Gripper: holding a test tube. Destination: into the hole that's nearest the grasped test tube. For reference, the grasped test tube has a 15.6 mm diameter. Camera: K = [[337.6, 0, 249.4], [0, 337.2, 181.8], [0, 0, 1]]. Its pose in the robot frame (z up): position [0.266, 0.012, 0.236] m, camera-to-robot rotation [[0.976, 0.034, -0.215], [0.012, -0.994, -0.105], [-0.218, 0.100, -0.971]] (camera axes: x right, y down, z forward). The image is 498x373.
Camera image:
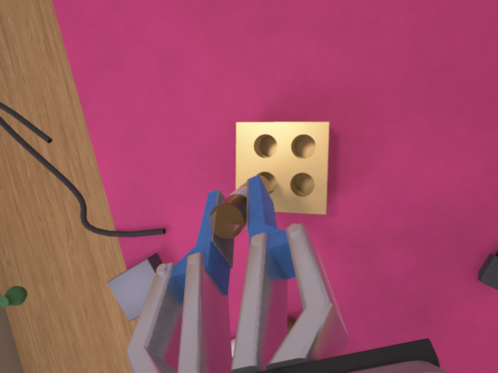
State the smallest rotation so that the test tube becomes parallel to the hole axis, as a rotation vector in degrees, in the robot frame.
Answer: [-4, -1, 0]

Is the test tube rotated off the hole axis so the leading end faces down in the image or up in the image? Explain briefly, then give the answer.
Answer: Leading end at [258, 186]
50 mm back along its center line: [242, 203]
If it were straight, that would be at [240, 197]
The difference has a component of 6.3 px down in the image
At about 1.89 px/mm, that's 6.3 / 1.89 = 3.3 mm
Its tail end leans asin(3.3 / 50) = 4° that way, so its leading end points up in the image
=> Up

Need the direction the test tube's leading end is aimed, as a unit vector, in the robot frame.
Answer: [-0.03, 0.07, -1.00]

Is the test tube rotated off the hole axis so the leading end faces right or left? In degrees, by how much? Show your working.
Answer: Leading end at [258, 186]
50 mm back along its center line: [242, 203]
If it were straight, that would be at [240, 197]
The difference has a component of 2.3 px right
At about 1.85 px/mm, that's 2.3 / 1.85 = 1.2 mm
Its tail end leans asin(1.2 / 50) = 1° that way, so its leading end points left
=> 1° left

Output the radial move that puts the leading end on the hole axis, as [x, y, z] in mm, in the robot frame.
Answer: [0.1, -0.2, 0.0]
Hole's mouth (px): [264, 183]
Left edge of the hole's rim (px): [253, 183]
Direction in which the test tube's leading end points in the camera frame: [0.19, -0.17, 0.97]
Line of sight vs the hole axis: 12°

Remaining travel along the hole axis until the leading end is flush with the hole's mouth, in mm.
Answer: Hard to tell from nearly end-on: roughly 5 to 31 mm. A side view would settle it.
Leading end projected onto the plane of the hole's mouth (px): [264, 183]
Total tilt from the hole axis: 4°
